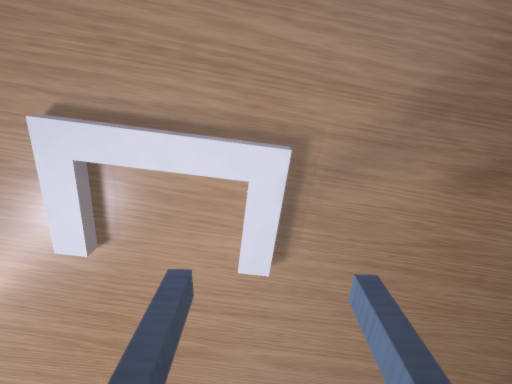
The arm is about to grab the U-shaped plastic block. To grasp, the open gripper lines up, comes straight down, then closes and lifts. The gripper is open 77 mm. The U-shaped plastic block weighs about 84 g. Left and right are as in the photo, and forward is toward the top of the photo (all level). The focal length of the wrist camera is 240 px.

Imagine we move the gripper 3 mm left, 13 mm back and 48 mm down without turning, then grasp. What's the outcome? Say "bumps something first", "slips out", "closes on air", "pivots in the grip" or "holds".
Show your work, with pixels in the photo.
Open fingertips: (208, 248) and (319, 251)
Their height above the table: 20 mm
Way in: clear.
Between the pads: nothing. They close 8 mm short of it.
Answer: closes on air

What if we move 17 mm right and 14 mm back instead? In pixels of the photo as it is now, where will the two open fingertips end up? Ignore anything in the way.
(228, 303) and (379, 307)

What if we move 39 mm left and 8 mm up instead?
(104, 293) and (271, 298)

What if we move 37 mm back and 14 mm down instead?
(205, 314) and (333, 318)
